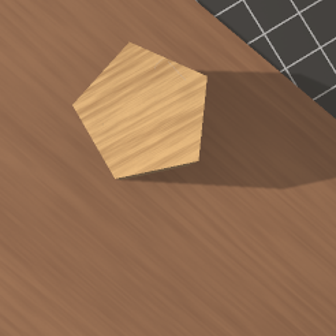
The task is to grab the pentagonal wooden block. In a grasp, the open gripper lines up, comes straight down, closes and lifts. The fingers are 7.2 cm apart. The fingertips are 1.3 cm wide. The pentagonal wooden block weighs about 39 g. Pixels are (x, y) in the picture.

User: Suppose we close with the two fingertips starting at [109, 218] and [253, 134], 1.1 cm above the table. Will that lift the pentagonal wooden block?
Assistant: No
